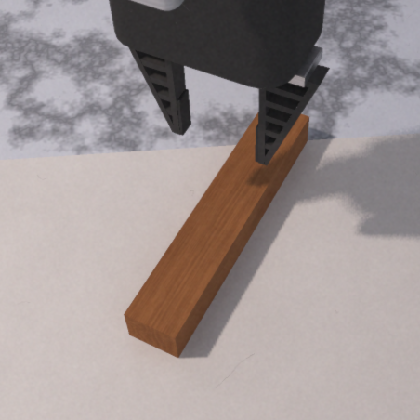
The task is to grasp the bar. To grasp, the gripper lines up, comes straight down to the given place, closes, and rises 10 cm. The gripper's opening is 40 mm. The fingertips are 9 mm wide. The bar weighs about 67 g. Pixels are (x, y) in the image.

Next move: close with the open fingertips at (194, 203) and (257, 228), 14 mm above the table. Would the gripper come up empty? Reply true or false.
false
